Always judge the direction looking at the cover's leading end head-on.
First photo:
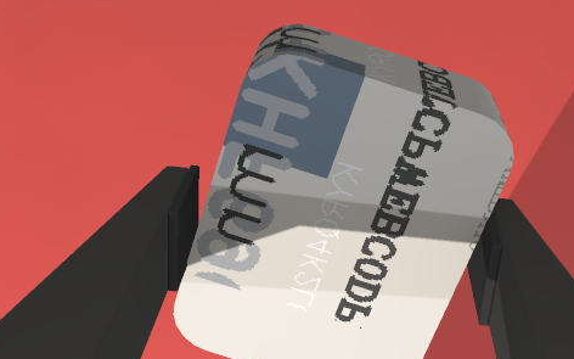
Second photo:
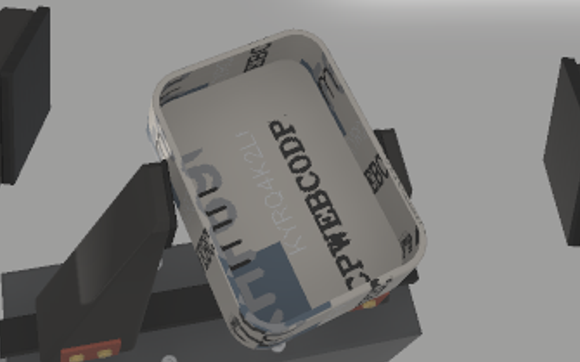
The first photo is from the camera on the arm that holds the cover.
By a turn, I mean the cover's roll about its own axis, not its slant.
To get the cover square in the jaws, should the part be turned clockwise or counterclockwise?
clockwise
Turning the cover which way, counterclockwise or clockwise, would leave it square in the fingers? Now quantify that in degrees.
clockwise, 13.9 deg
